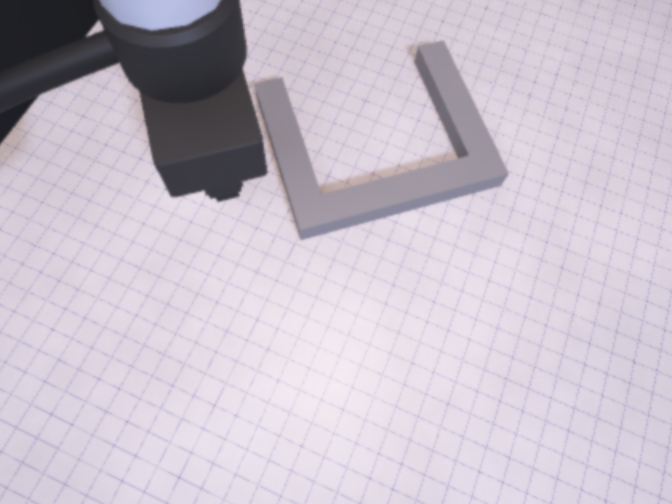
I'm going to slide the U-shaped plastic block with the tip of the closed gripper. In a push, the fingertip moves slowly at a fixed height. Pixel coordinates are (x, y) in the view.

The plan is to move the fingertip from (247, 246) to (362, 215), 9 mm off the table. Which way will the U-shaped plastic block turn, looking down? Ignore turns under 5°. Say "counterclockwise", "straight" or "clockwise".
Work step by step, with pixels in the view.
In the view, it goes mostly right.
The center of mass is at (383, 151).
The push's line passes below the center of mass.
Pushing right, below the center of mass, turns it counterclockwise.
Answer: counterclockwise
